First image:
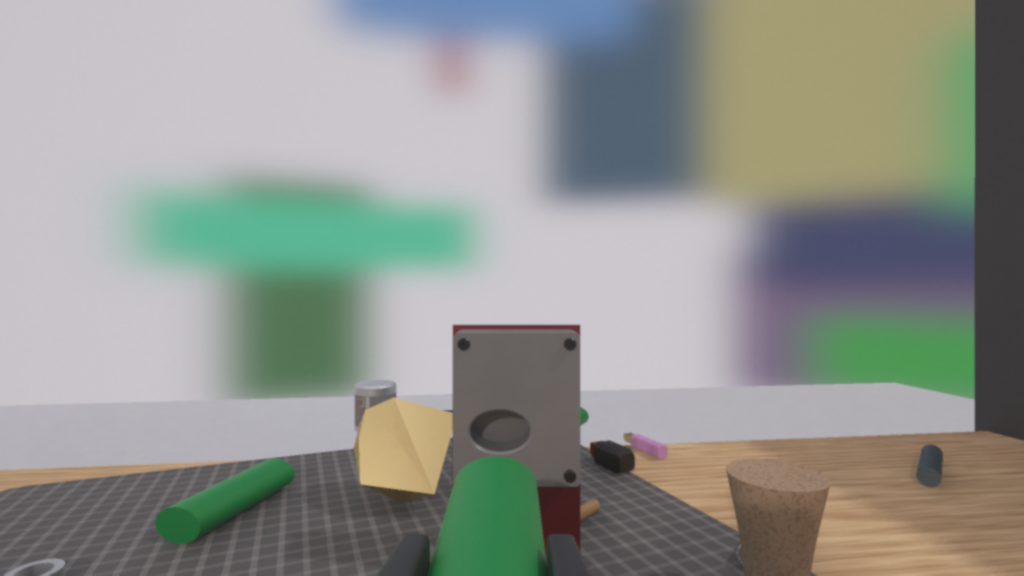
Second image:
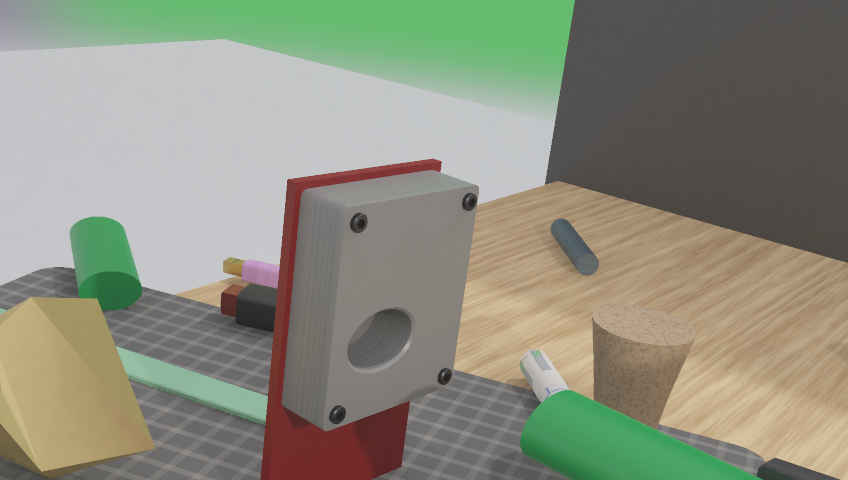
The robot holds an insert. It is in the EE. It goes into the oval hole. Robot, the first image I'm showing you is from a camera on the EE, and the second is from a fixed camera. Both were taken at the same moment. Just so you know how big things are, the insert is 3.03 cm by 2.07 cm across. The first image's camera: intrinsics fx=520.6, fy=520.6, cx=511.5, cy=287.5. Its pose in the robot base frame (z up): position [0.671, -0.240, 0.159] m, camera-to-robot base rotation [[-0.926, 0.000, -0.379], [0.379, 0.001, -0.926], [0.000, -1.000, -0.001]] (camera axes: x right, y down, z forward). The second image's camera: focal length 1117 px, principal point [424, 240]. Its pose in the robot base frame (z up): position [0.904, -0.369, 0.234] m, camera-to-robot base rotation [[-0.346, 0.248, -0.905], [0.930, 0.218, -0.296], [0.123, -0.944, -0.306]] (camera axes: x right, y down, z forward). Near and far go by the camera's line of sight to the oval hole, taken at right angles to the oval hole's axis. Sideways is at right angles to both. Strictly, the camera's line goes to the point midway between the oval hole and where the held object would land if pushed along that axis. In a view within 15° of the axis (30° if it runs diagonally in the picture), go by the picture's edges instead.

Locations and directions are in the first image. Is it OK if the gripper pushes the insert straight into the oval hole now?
Yes. It's lined up and straight, so guide it straight in.
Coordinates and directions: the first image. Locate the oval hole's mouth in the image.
[499, 431]
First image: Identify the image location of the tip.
[495, 484]
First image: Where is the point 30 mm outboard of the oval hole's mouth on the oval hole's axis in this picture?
[498, 450]
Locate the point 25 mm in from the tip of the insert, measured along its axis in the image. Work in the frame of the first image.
[493, 514]
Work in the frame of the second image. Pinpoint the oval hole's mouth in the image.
[382, 340]
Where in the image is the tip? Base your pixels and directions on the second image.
[551, 423]
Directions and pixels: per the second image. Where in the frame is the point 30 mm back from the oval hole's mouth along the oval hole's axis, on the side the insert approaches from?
[448, 373]
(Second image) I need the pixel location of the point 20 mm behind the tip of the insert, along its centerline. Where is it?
[607, 451]
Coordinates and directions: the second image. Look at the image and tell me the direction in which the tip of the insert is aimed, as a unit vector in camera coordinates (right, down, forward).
[-0.73, -0.30, 0.62]
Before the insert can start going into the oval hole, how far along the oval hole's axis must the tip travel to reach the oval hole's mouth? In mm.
71.2 mm
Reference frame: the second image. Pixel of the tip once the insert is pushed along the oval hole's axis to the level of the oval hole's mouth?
[382, 339]
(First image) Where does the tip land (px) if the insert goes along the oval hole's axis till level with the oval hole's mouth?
[500, 431]
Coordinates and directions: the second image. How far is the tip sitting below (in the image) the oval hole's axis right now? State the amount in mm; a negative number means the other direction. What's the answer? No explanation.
-0.2
